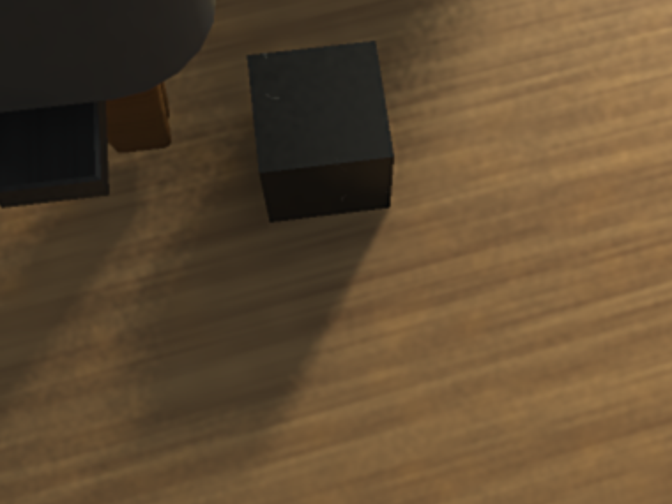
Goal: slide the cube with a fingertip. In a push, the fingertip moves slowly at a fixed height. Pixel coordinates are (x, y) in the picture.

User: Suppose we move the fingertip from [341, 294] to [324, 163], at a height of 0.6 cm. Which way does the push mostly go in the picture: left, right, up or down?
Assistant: up

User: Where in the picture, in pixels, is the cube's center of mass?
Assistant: [321, 134]

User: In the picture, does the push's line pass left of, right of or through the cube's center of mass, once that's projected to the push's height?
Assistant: Through it

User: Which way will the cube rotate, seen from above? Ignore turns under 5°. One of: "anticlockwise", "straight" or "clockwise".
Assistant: straight
